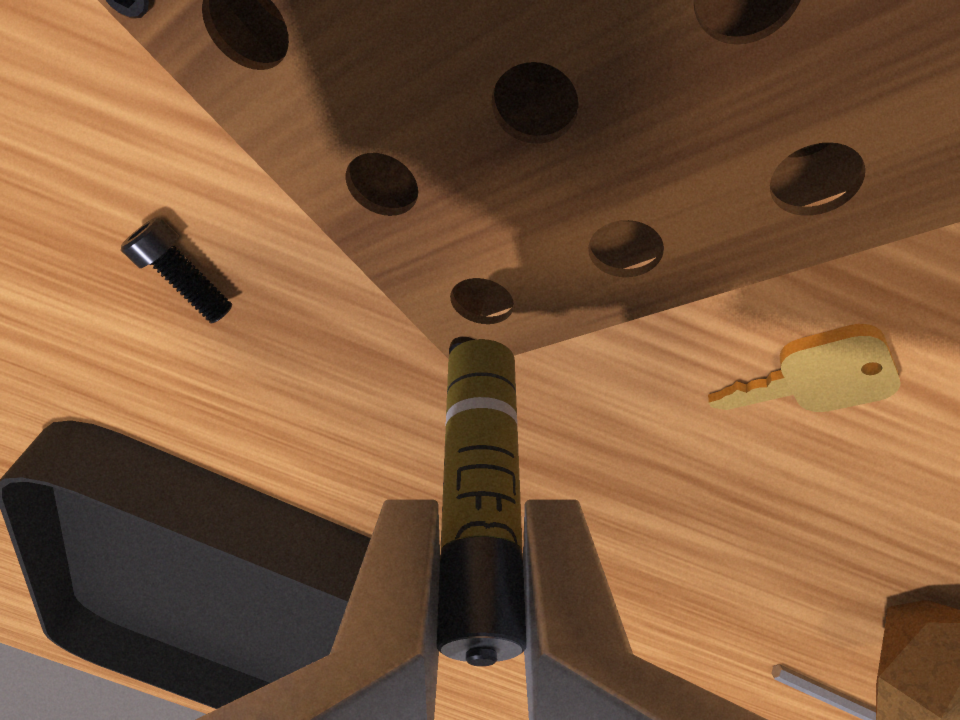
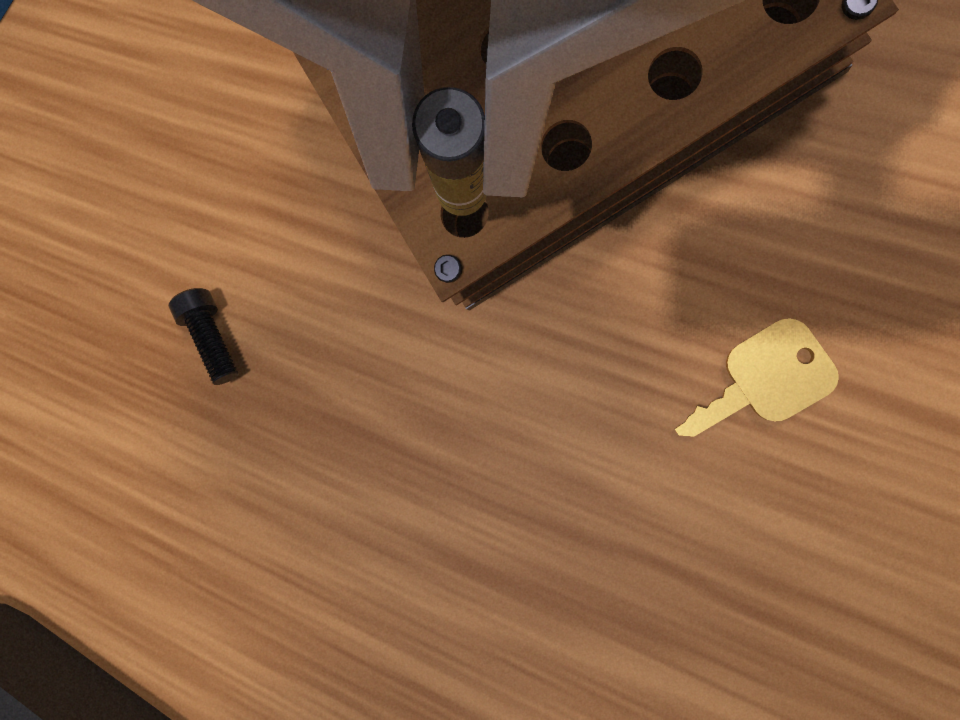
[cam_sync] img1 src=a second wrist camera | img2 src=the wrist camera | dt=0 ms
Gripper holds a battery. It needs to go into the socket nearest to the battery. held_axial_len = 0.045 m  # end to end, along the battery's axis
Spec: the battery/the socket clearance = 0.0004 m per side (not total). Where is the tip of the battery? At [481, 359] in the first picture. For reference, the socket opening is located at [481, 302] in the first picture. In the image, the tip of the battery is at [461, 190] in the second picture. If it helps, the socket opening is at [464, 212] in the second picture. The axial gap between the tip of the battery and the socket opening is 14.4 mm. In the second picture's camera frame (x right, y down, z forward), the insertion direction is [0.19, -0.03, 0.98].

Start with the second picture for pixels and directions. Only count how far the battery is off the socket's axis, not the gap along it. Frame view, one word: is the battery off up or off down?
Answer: up

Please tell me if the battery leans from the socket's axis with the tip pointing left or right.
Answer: Left

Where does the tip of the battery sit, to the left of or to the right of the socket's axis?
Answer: Right

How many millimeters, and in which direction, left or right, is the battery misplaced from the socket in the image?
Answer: 2.6 mm, right

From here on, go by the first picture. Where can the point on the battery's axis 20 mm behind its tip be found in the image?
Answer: [481, 469]

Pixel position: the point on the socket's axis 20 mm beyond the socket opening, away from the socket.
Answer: [459, 392]

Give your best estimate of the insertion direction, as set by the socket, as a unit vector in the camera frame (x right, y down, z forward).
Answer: [0.18, -0.76, 0.63]

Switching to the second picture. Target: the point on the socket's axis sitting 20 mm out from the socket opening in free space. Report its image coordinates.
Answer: [442, 194]

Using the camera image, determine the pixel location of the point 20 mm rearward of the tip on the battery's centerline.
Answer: [457, 166]

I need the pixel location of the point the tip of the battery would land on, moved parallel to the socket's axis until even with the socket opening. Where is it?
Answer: [475, 204]

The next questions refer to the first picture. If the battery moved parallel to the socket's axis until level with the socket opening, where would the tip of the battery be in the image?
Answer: [496, 295]

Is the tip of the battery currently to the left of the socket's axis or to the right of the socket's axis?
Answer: Right
